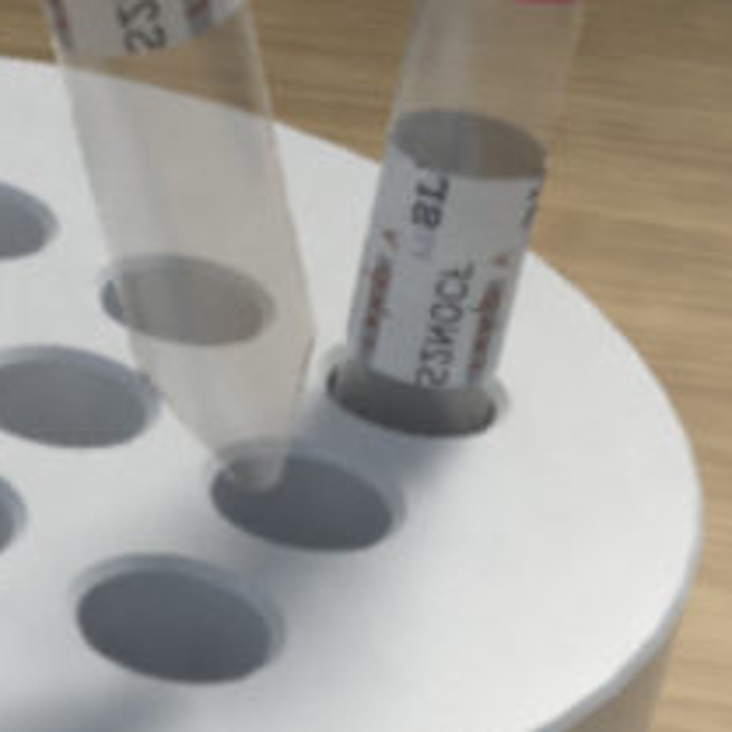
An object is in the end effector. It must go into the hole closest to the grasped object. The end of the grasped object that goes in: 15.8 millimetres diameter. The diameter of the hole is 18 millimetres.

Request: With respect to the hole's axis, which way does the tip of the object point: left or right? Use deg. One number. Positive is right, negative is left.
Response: 20

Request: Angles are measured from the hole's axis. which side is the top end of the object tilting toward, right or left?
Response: left

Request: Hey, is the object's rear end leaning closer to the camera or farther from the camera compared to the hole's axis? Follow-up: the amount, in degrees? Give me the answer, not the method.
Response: Closer, 6°

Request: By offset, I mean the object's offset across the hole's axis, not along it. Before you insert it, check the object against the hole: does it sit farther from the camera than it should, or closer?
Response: Farther

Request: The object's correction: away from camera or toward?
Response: Toward the camera.
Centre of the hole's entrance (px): (175, 616)
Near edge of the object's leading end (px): (256, 490)
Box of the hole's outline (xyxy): [78, 560, 274, 675]
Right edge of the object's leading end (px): (279, 475)
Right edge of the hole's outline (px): (273, 636)
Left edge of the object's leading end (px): (235, 479)
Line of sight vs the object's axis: 55°
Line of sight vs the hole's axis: 56°
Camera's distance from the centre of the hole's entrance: 27.2 cm
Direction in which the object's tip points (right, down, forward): [0.26, 0.83, 0.50]
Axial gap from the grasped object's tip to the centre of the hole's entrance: 15.0 mm
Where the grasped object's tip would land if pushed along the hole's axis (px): (230, 616)
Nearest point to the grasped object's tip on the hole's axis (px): (202, 477)
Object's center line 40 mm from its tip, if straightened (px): (339, 67)
